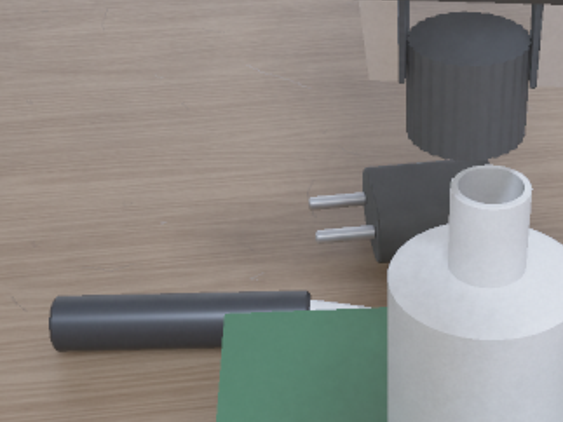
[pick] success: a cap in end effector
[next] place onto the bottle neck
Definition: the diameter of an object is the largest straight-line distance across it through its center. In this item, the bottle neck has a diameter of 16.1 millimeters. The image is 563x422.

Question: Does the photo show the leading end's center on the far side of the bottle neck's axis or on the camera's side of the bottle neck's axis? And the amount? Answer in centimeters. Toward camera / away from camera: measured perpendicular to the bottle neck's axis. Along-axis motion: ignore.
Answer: 0.07 cm to the camera's side

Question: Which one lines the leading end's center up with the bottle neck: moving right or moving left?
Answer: Right

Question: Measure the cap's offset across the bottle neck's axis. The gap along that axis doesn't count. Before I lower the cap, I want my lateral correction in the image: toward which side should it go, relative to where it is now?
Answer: The right.

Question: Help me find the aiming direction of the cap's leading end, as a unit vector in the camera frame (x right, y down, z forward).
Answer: [0.00, 0.83, 0.57]

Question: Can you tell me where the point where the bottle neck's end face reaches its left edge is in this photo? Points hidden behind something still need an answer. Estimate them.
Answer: [450, 183]

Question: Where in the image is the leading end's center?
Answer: [465, 130]

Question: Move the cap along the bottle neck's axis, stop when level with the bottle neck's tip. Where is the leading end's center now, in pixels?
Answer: [463, 186]

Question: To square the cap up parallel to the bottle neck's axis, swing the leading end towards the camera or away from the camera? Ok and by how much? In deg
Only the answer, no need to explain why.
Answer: 0°

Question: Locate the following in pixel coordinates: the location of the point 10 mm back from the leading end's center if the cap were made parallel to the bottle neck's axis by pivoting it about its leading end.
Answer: [467, 83]

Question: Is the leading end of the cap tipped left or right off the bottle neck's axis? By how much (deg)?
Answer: 0°

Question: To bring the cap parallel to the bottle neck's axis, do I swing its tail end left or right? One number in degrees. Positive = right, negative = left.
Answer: 0

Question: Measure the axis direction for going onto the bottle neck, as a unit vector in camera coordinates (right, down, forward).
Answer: [0.00, 0.83, 0.57]
